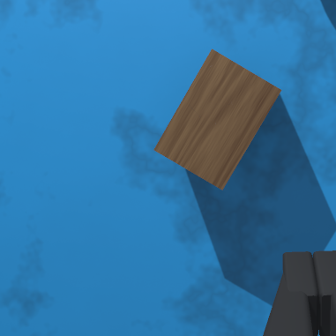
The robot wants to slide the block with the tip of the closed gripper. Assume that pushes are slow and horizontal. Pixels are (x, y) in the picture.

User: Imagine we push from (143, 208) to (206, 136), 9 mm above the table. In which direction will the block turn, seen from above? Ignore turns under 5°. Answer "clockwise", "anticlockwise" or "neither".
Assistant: neither
